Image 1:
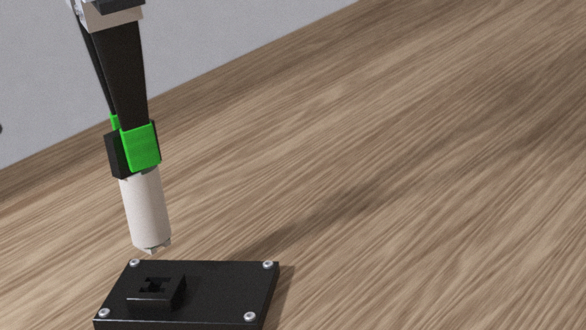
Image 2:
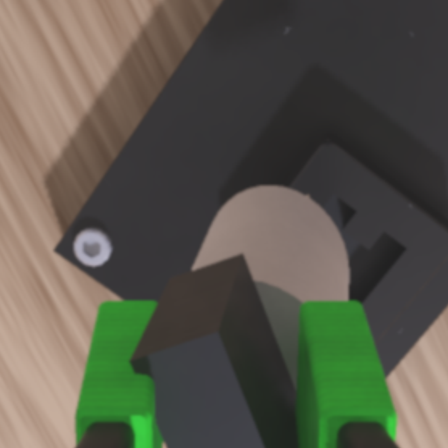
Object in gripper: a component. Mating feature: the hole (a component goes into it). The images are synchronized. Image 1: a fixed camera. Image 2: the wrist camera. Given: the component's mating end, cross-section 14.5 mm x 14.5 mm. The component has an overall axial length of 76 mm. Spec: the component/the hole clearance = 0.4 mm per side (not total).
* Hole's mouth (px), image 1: (155, 284)
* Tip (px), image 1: (154, 246)
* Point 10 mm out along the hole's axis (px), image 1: (152, 270)
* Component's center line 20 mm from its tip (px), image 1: (147, 216)
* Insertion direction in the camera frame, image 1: [0.09, 0.89, 0.44]
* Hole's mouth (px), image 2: (342, 257)
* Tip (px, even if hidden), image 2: (279, 253)
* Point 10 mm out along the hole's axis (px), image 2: (342, 274)
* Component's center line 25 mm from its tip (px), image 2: (268, 306)
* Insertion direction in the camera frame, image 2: [0.10, -0.38, 0.92]
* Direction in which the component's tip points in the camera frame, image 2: [0.12, -0.38, 0.92]
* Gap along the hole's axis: 19 mm
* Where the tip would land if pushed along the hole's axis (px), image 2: (284, 222)
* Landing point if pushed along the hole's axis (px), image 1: (159, 273)
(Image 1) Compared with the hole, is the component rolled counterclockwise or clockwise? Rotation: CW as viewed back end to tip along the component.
Clockwise
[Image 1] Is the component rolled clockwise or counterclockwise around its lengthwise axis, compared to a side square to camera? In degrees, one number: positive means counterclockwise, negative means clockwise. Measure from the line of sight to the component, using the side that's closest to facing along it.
32
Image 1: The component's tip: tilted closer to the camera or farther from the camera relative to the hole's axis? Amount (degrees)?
1° closer
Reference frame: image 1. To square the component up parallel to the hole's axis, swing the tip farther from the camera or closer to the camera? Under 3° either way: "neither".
neither
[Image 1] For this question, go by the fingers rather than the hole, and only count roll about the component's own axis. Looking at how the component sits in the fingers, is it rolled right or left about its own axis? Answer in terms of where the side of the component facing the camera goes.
Right
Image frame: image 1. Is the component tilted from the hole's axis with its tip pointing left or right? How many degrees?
1° right
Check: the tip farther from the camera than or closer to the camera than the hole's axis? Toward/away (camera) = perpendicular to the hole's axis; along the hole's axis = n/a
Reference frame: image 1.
Farther
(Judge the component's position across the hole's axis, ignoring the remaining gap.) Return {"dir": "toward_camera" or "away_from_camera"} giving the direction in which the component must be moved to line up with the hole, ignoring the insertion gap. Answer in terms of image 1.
{"dir": "toward_camera"}
